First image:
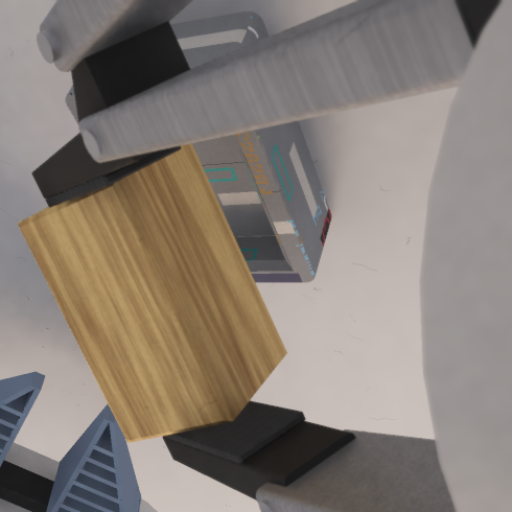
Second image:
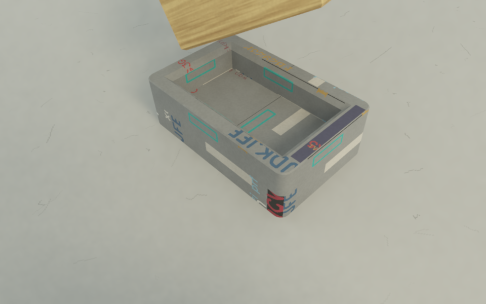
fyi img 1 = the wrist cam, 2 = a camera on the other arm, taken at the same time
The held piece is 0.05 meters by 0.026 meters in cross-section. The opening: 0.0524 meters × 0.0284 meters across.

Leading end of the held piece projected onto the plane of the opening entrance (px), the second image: [264, 80]
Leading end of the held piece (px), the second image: [264, 19]
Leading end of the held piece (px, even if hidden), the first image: [191, 264]
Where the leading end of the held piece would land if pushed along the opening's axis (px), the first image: [219, 190]
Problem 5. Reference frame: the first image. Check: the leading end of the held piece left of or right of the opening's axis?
Right
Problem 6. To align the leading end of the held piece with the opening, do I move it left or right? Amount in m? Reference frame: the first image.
0.0048 m left
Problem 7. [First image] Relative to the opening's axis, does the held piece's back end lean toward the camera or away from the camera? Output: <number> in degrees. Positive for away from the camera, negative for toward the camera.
-24
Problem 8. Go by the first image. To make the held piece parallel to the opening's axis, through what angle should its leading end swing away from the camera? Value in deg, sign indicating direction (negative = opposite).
-24
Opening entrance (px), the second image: [252, 90]
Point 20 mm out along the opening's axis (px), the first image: [170, 259]
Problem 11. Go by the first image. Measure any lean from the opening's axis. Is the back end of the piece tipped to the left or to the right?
left
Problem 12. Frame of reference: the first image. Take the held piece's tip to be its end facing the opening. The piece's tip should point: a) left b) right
a
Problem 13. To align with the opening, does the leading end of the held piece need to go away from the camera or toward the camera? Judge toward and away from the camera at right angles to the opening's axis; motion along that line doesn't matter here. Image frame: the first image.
Away
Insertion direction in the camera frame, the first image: [0.33, -0.79, 0.52]
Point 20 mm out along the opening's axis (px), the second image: [251, 36]
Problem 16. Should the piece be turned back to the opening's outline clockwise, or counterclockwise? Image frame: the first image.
clockwise
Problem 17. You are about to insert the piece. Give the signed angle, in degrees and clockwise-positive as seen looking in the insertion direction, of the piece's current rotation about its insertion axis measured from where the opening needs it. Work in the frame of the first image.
-17°
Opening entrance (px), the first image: [196, 195]
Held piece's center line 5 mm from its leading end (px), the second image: [258, 2]
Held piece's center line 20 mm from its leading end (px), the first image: [148, 299]
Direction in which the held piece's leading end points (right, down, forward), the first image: [0.48, -0.39, 0.78]
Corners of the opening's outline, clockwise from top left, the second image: [172, 76], [231, 45], [342, 105], [282, 151]
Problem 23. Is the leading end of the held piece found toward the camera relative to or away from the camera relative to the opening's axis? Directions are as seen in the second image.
Away
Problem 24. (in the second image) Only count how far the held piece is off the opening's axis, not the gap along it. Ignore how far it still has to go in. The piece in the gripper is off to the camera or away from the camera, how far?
Away from the camera, 5.4 mm.
